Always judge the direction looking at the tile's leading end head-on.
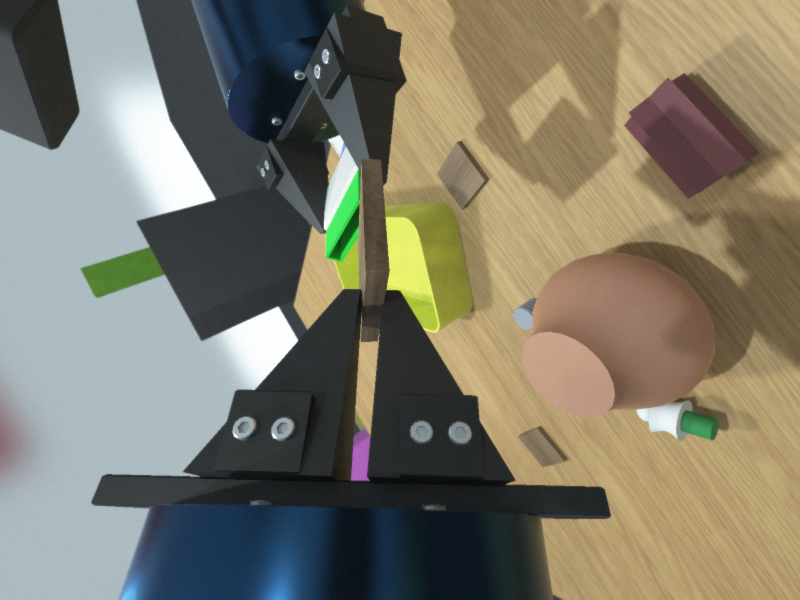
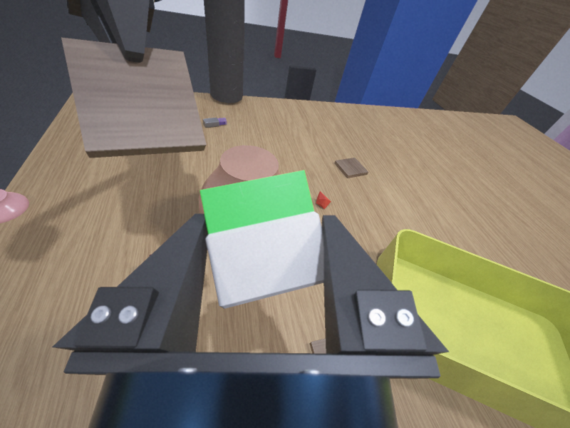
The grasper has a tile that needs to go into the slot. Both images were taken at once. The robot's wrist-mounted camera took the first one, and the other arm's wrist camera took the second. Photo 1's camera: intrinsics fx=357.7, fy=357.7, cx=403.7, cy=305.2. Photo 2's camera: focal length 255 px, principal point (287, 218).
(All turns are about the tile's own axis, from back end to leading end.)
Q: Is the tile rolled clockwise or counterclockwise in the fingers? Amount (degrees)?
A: Counterclockwise, 7°

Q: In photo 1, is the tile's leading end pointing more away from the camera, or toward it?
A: Away
